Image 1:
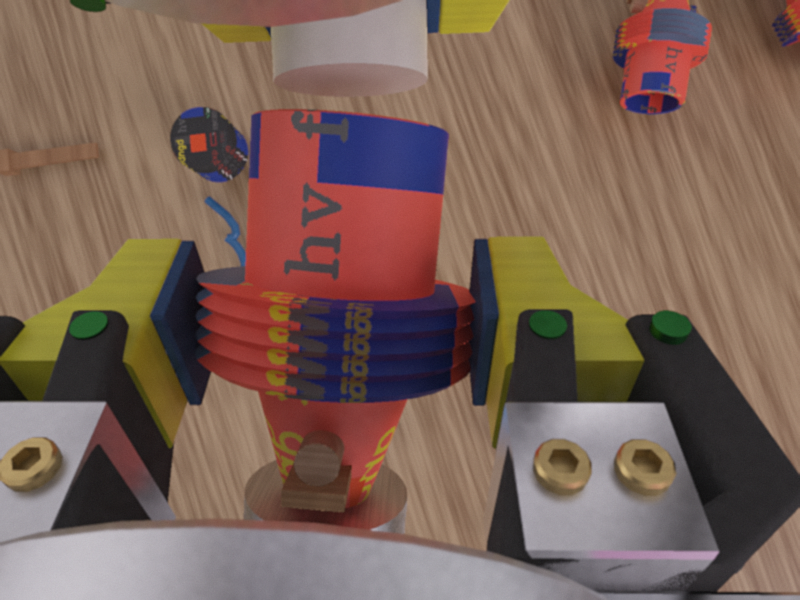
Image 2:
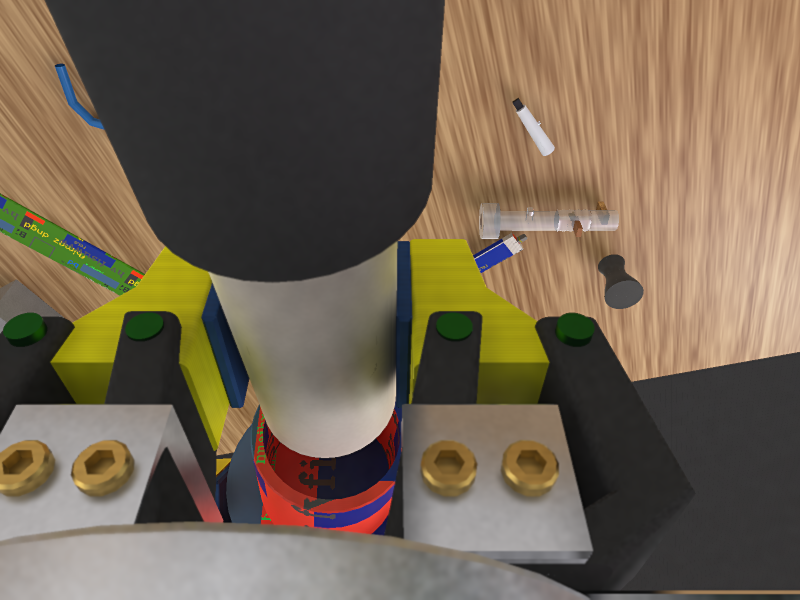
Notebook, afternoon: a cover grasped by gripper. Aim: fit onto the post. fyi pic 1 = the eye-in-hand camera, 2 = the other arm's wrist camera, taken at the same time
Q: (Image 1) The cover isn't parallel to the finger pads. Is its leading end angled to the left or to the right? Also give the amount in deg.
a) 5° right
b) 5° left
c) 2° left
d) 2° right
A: a

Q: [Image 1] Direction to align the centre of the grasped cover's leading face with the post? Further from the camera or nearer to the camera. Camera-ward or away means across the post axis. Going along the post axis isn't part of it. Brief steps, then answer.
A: Image 1: leading end at [351, 125], post at [351, 82]
Image 2: leading end at [332, 431], post at [329, 394]
Let g be the gap along the axis, d the offset away from image 1's camera, and s the offset to the right in image 1
s ≈ -0.2 mm
In image 1 it looks 6.3 mm out along the axis: 0.98 g + 0.2 d = 6.3
In image 2 it looks 6.8 mm out along the axis: 0.49 g - 0.87 d + 0.09 s = 6.8
Solving: g = 7.2 mm, d = -3.8 mm
=> Further

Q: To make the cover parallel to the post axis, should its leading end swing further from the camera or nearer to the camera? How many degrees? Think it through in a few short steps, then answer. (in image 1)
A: Leading end at [351, 125]
50 mm back along its center line: [331, 431]
If it were straight, that would be at [362, 434]
The difference has a component of 2.7 px further from the camera
At about 2.18 px/mm, that's 2.7 / 2.18 = 1.2 mm
Its rear end leans asin(1.2 / 50) = 1° that way, so its leading end points nearer to the camera
=> 1° further
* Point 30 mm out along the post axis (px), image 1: [357, 270]
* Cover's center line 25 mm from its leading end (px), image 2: [329, 478]
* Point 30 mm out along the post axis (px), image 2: [340, 459]
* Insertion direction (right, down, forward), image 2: [0.00, -0.60, -0.80]
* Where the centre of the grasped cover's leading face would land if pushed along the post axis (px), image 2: [329, 413]
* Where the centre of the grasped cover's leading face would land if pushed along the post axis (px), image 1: [349, 76]
